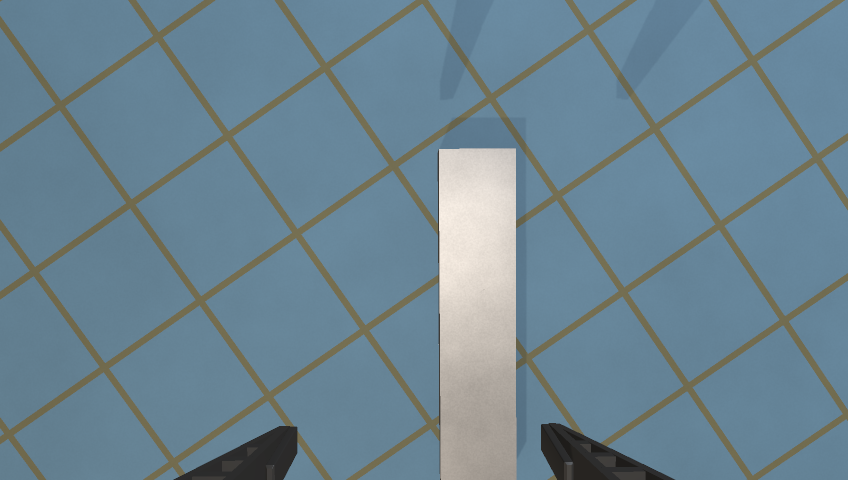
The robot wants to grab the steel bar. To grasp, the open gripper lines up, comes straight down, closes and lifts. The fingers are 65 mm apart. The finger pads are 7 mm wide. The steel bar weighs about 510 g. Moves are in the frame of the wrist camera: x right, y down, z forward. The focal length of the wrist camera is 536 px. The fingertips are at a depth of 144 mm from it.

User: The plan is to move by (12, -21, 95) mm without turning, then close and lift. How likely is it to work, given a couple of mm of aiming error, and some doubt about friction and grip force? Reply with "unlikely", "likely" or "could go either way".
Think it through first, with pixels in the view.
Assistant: Open fingertips: (374, 312) and (520, 311)
Their height above the table: 4 mm
Way in: clear.
The fingers overlap it by 9 mm from their tips.
Width at the pads: 32 mm
Once gripped, the pads press on it head-on.
Weight: about 510 g
Center of mass: (476, 316), 1 mm horizontally from the middle of where it's gripped
The pads can hold that.
Answer: likely

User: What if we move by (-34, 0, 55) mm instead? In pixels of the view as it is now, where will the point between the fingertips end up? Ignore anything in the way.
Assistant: (329, 383)

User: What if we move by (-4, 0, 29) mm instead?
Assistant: (406, 404)

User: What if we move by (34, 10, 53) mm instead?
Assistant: (513, 412)

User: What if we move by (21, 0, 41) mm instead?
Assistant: (480, 394)

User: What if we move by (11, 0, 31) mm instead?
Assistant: (453, 402)

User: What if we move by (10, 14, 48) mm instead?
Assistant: (447, 426)

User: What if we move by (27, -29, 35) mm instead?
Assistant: (500, 310)
